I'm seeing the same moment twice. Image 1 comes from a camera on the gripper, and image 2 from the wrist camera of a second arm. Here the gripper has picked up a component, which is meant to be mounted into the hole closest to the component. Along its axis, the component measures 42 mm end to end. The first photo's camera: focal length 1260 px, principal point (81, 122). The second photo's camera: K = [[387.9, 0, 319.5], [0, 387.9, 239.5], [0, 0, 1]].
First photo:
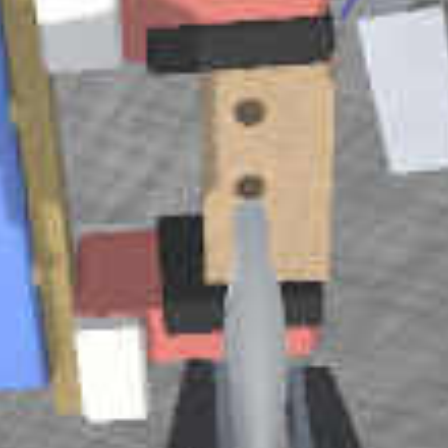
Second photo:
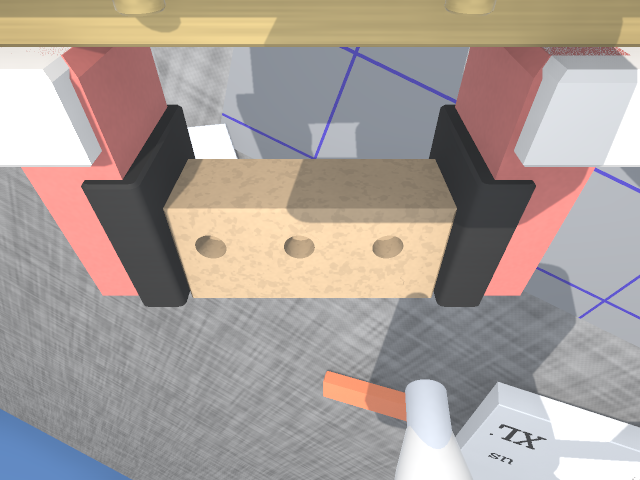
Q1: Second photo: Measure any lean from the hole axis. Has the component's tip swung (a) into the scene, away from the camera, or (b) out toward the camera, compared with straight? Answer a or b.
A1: a
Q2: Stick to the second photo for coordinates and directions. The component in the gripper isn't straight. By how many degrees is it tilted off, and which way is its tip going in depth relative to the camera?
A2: 3°, tip away from the camera
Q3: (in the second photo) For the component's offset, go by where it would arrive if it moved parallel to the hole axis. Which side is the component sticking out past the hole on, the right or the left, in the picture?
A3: right
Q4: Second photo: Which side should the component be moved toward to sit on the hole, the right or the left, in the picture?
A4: left
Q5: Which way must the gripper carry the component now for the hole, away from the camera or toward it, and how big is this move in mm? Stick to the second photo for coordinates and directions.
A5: Away from the camera, 1.1 mm.
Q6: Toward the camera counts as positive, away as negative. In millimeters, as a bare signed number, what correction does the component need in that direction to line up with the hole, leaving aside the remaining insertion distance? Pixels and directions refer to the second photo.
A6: -1.1
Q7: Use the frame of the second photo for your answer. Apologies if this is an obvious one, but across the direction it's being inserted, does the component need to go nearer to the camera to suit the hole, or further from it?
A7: further
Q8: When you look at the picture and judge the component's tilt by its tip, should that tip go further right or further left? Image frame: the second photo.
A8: The tip should go further left.
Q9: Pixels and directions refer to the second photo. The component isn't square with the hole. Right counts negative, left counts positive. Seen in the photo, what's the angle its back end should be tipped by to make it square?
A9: -6°
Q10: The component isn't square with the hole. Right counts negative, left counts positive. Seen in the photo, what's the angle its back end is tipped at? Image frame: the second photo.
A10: 6°
